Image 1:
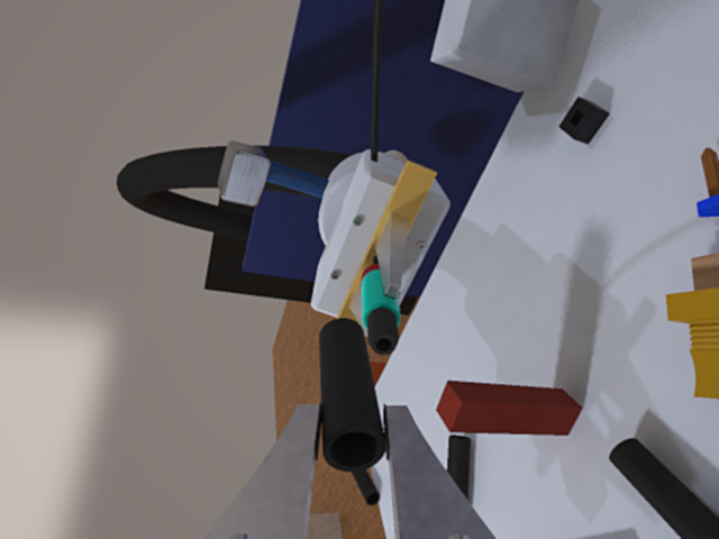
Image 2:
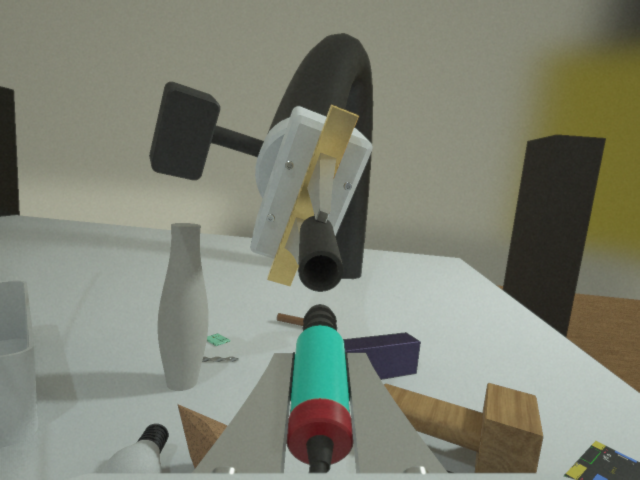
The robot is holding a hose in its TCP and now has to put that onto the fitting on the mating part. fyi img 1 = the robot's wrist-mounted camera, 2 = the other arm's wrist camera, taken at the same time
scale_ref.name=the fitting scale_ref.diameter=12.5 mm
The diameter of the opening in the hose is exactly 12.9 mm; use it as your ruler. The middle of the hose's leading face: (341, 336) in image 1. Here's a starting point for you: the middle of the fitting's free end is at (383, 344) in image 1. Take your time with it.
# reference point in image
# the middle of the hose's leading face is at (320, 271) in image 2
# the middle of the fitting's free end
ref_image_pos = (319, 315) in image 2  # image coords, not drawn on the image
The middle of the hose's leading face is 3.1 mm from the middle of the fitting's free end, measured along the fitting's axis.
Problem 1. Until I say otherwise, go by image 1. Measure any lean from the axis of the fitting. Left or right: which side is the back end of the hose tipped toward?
Right
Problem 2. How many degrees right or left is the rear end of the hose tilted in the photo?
6° right.
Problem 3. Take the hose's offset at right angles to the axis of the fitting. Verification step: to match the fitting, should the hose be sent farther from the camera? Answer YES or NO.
YES
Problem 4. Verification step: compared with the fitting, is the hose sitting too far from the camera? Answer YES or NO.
NO
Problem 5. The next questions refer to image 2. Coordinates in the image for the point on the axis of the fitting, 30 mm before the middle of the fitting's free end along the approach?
(319, 277)
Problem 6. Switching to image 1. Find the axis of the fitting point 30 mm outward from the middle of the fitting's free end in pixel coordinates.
(389, 400)
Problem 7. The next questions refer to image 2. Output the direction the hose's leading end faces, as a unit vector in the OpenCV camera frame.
[0.04, 0.31, -0.95]
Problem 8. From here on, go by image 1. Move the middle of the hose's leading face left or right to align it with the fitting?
Right
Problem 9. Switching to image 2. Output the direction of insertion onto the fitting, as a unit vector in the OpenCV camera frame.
[0.00, 0.39, -0.92]
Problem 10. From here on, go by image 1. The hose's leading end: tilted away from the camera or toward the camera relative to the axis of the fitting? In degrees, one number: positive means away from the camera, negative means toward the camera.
0
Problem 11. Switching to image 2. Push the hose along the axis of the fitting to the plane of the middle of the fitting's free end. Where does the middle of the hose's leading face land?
(320, 275)
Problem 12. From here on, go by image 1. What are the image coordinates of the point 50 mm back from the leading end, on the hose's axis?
(354, 444)
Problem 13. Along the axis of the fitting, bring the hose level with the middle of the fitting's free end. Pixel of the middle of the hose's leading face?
(342, 331)
